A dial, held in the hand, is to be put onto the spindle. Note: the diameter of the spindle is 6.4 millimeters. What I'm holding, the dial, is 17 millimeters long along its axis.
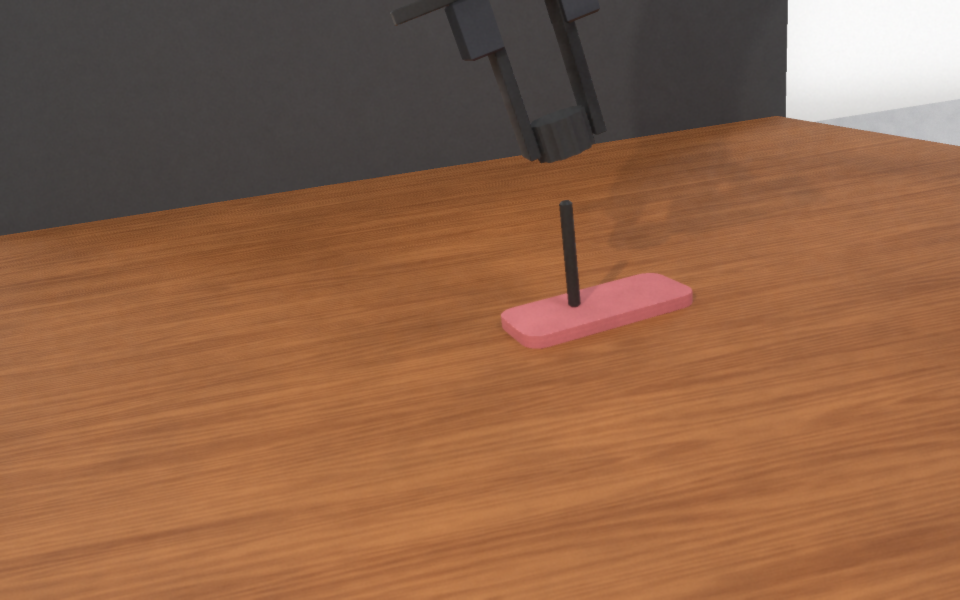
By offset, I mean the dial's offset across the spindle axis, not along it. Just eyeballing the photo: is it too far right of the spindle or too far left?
It's too far right.
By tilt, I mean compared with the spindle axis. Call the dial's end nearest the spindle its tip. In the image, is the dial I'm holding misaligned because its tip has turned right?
Yes
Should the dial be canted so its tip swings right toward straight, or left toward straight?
Left
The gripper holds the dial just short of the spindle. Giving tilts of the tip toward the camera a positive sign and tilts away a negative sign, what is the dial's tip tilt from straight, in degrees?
-3°
